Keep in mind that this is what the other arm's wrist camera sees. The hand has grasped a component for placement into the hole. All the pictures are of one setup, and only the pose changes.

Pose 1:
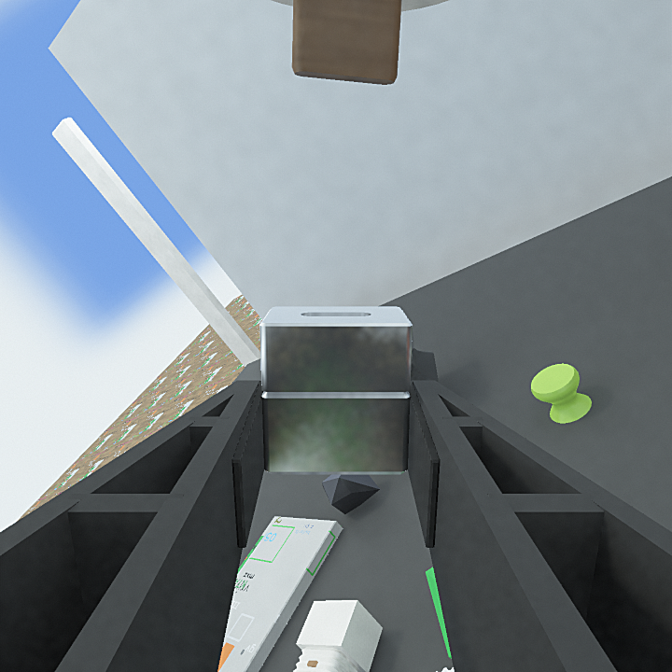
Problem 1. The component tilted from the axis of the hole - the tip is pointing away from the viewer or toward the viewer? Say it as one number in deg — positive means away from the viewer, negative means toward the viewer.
0
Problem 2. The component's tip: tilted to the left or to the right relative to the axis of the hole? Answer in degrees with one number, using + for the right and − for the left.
-2
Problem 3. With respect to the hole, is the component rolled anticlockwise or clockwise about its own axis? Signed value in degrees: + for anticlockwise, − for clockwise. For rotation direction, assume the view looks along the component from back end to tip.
13
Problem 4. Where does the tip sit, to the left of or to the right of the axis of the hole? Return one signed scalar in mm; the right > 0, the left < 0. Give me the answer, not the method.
1
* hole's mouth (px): (336, 314)
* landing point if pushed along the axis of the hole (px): (344, 369)

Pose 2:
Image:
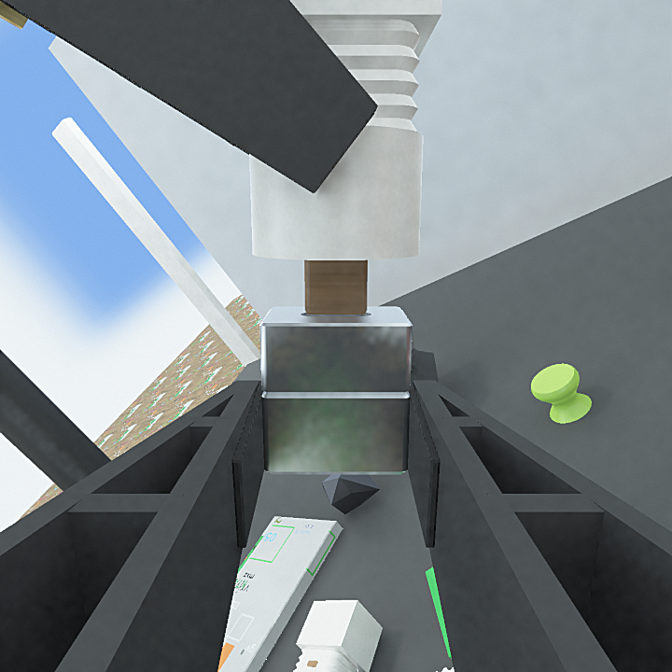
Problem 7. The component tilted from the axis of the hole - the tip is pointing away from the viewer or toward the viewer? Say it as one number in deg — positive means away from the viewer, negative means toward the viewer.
0
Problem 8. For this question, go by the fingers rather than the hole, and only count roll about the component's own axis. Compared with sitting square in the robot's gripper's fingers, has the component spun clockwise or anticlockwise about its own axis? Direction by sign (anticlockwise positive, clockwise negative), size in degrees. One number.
0
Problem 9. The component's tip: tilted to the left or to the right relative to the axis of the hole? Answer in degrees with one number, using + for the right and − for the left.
0
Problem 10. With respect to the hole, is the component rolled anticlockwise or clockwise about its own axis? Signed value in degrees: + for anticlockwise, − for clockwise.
0
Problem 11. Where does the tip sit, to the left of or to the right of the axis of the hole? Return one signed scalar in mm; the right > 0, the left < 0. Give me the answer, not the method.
0
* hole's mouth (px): (336, 314)
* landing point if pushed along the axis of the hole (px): (336, 314)

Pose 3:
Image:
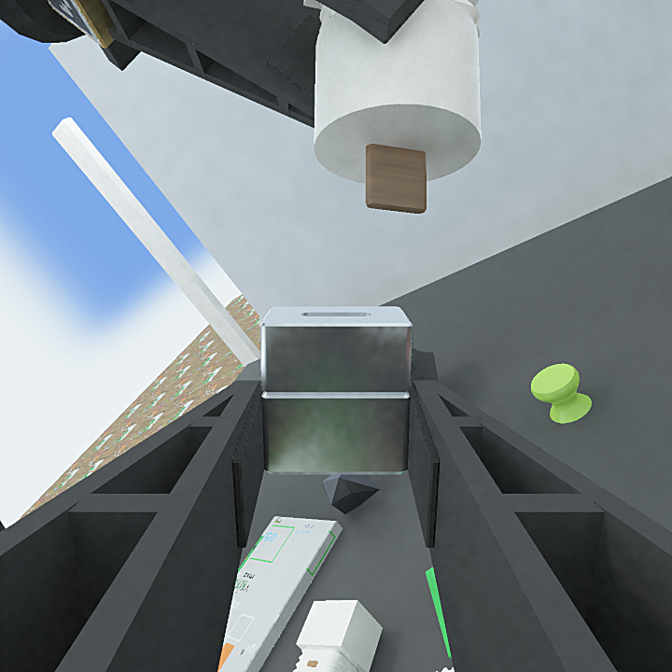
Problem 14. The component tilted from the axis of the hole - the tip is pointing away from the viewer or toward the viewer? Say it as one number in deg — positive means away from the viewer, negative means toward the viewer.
-22
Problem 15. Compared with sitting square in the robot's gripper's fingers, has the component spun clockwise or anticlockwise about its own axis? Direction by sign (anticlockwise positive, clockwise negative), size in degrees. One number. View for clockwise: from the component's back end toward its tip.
15
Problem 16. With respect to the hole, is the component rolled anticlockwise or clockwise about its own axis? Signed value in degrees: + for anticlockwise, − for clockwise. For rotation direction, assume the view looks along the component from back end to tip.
15
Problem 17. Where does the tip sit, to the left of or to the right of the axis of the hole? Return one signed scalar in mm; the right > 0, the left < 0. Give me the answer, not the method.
9
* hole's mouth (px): (336, 314)
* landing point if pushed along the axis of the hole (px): (393, 313)

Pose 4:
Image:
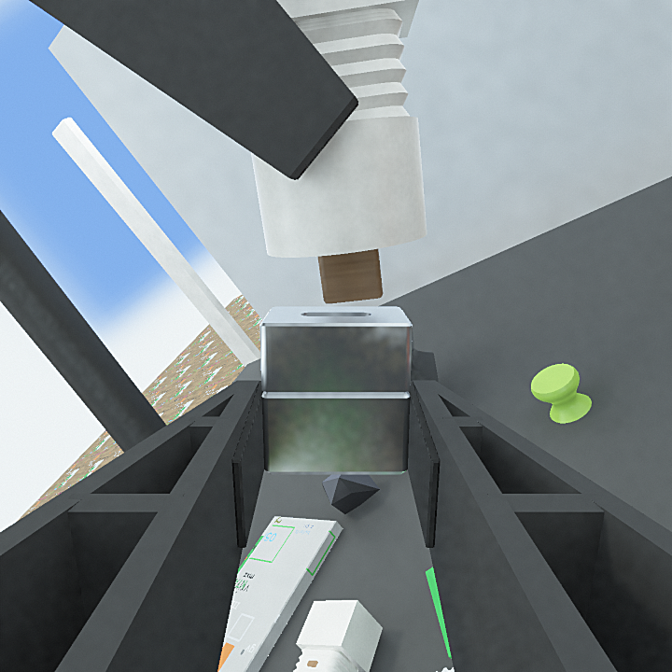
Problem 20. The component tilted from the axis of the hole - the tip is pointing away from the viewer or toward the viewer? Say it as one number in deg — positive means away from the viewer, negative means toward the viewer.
3
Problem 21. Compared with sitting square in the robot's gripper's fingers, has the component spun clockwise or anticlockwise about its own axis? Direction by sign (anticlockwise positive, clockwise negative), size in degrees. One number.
6
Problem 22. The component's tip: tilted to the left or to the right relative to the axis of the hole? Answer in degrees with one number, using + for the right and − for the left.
7
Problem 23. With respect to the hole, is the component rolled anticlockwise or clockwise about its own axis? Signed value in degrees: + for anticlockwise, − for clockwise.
-3
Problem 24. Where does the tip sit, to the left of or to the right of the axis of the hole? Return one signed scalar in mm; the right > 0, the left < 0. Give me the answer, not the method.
3
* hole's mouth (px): (336, 314)
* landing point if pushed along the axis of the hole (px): (353, 310)
